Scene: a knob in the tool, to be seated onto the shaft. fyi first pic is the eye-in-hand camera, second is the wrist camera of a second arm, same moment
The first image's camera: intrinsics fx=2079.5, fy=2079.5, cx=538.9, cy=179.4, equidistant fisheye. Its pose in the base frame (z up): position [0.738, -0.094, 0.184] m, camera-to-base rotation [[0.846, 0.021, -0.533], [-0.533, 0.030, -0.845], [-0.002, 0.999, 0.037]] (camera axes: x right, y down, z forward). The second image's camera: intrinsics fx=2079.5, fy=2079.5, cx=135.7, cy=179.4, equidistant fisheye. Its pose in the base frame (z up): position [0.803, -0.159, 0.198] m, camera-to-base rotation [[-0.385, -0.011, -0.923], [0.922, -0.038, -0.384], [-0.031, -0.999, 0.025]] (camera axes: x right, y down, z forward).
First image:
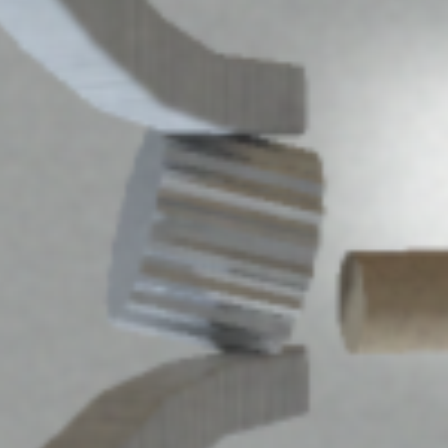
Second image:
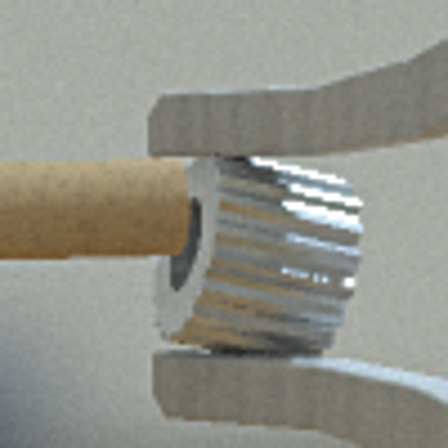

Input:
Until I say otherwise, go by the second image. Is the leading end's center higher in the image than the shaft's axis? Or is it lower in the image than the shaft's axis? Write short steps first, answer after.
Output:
Leading end at (185, 244), shaft at (176, 207)
Gap along the axis ≈ 3.0 mm
Pushed straight on, it lands at (152, 245)
Its miss has a component of 37.3 px toward the bottom of the picture
Scale that way ≈ 11.54 px/mm
Offset = 37.3 / 11.54 = 3.2 mm
Answer: lower
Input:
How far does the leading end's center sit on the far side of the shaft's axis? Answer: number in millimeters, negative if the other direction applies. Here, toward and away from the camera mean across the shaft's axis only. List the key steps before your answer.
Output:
The second image: leading end at (185, 244), shaft at (176, 207)
The first image: leading end at (290, 255), shaft at (350, 302)
Let g be the gap along the axis, d the offset away from the second image's camera, and s the offset downward in the second image
s ≈ 3.2 mm
In the second image it looks 0.8 mm out along the axis: 0.96 g - 0.28 d = 0.8
In the first image it looks 4.9 mm out along the axis: 0.97 g + 0.26 d - 0.02 s = 4.9
Solving: g = 3.1 mm, d = 7.7 mm
Answer: +7.7
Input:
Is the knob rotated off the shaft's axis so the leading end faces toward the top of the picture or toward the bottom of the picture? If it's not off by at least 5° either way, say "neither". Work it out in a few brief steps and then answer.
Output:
Leading end at (185, 244)
10 mm back along its center line: (289, 267)
If it were straight, that would be at (291, 241)
The difference has a component of 25.8 px toward the bottom of the picture
At about 11.08 px/mm, that's 25.8 / 11.08 = 2.3 mm
Its tail end leans asin(2.3 / 10) = 13° that way, so its leading end points toward the top of the picture
Answer: up
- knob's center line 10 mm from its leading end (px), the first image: (173, 228)
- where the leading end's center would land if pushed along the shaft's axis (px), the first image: (326, 255)
